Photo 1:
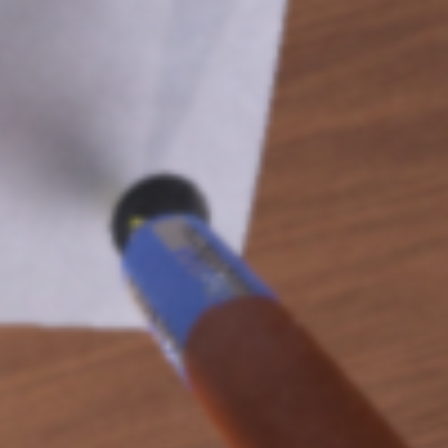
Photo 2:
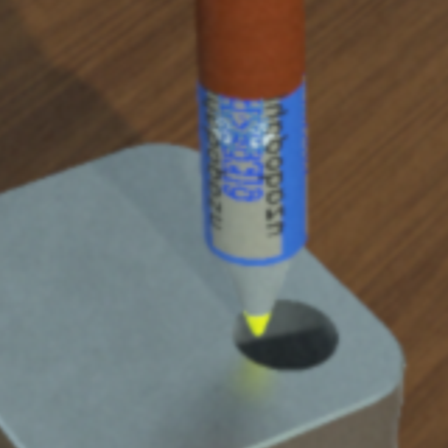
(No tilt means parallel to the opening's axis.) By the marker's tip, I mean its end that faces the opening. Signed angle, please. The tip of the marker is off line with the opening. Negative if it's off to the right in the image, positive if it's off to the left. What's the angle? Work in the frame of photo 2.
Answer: -4.2°

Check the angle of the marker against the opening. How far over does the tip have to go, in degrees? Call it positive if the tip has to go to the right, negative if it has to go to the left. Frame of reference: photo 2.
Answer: -4.2°

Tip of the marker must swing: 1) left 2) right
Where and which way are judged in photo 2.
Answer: 1

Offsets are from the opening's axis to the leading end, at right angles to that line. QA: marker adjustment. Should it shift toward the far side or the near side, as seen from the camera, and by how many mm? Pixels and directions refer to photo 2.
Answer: Far side, 2.3 mm

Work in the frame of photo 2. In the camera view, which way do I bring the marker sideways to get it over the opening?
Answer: To the right

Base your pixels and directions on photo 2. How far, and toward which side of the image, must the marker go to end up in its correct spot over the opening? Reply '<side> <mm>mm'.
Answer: right 4.0mm

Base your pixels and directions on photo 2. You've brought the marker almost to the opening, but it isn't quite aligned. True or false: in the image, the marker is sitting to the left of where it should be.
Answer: True
